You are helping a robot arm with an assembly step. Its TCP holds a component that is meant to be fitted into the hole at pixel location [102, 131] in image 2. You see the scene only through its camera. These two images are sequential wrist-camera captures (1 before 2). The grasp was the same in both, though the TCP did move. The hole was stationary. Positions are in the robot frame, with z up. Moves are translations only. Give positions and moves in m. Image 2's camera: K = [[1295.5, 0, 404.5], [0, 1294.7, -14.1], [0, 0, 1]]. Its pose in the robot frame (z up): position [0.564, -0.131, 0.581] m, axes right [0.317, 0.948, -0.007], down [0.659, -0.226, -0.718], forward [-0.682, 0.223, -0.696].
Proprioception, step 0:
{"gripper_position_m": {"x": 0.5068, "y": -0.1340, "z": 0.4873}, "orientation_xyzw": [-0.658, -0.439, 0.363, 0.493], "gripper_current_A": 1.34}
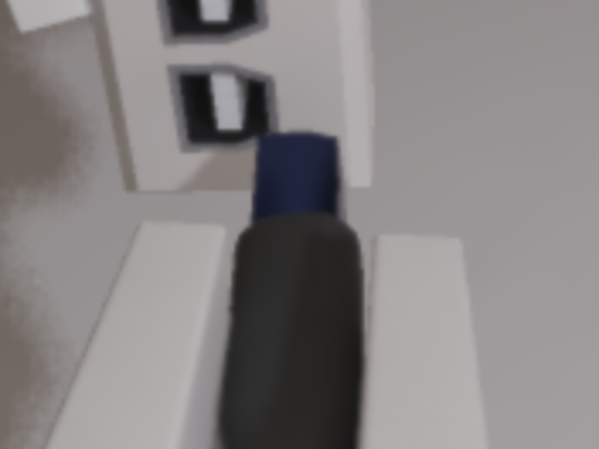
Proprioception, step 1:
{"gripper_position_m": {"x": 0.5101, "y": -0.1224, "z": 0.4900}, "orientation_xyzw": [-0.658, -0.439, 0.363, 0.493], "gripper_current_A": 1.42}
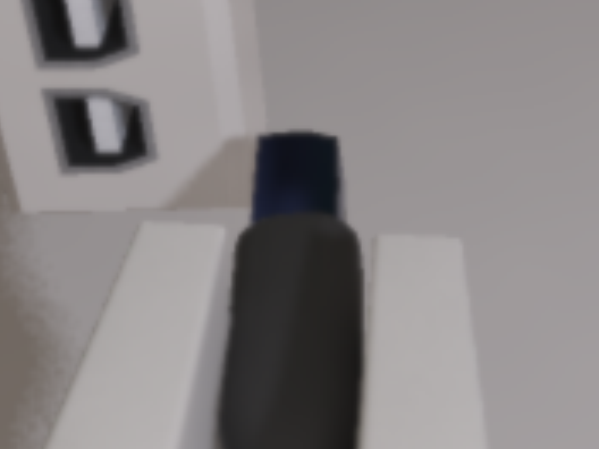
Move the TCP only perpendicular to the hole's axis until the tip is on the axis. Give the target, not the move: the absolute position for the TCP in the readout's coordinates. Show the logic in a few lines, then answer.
Now at {"x": 0.5101, "y": -0.1224, "z": 0.4900}
Move by {"x": -0.0063, "y": -0.0184, "z": 0.0007}
x: 0.5101 - 0.0063 = 0.5038
y: -0.1224 - 0.0184 = -0.1408
z: 0.4900 + 0.0007 = 0.4907
So: {"x": 0.5038, "y": -0.1408, "z": 0.4907}

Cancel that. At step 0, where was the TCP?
{"x": 0.5068, "y": -0.1340, "z": 0.4873}

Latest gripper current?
1.42 A

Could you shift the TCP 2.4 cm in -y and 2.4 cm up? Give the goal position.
{"x": 0.5101, "y": -0.1464, "z": 0.5140}
